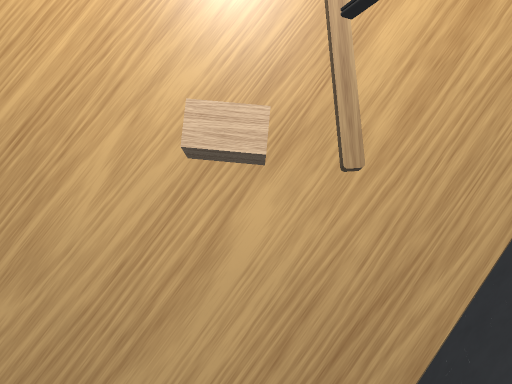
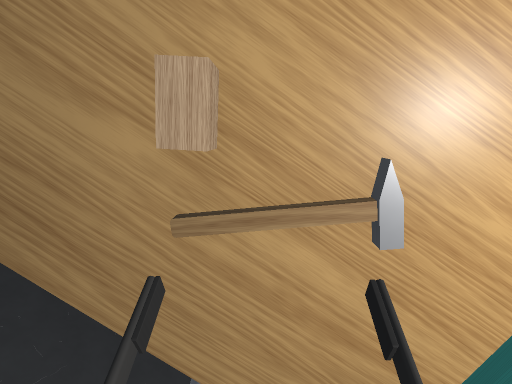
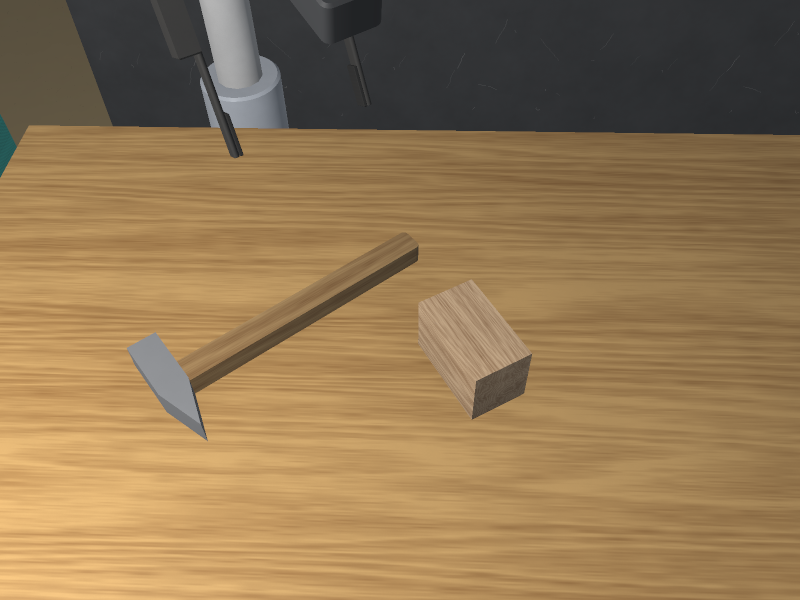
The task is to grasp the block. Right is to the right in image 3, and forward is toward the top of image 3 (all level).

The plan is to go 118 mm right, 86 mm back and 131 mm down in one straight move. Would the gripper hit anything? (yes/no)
no
